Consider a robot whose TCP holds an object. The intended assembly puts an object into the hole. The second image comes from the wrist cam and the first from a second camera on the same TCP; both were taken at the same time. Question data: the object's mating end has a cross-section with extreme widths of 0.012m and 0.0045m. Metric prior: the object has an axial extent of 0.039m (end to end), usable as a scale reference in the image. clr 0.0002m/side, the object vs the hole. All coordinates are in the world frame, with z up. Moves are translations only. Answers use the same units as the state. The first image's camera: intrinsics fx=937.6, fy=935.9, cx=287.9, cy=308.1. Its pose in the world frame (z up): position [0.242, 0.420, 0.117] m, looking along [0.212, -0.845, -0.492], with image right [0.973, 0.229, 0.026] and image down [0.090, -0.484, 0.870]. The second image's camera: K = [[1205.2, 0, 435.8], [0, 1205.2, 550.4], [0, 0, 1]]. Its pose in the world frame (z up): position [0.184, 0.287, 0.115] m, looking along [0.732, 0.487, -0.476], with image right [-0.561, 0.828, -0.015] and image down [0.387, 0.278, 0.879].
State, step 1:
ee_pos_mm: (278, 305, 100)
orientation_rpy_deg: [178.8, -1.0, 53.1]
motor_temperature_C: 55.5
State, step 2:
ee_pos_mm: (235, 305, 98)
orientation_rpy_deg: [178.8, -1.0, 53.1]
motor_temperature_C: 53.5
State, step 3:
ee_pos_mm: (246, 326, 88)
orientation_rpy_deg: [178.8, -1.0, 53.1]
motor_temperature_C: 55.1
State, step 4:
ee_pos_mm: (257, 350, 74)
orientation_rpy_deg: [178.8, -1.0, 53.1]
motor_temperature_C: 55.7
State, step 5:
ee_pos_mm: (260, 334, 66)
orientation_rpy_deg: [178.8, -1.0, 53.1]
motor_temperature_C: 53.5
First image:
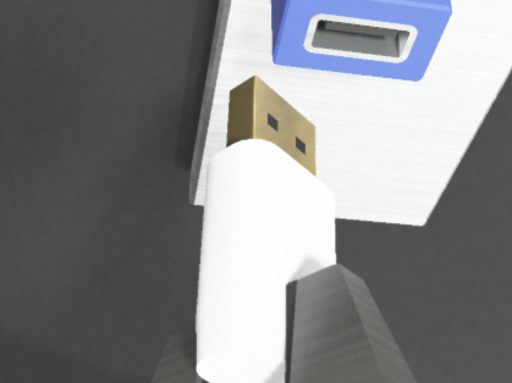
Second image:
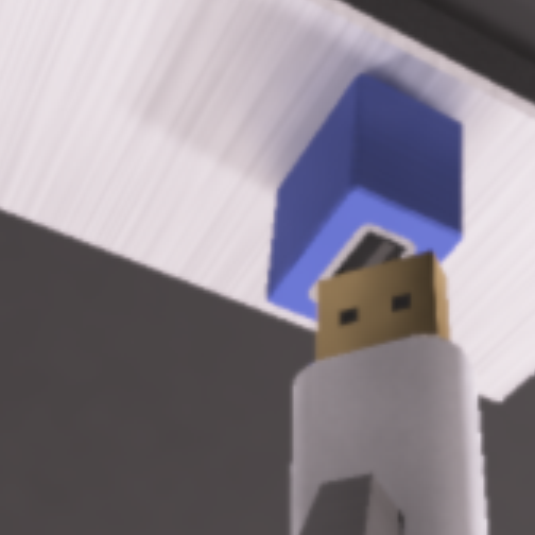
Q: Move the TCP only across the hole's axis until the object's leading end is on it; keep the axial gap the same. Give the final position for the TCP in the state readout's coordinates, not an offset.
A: (271, 338, 66)
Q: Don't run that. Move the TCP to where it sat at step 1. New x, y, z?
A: (278, 305, 100)
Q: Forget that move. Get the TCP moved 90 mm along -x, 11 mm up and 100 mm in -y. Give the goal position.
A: (170, 234, 77)
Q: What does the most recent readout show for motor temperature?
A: 53.5 C
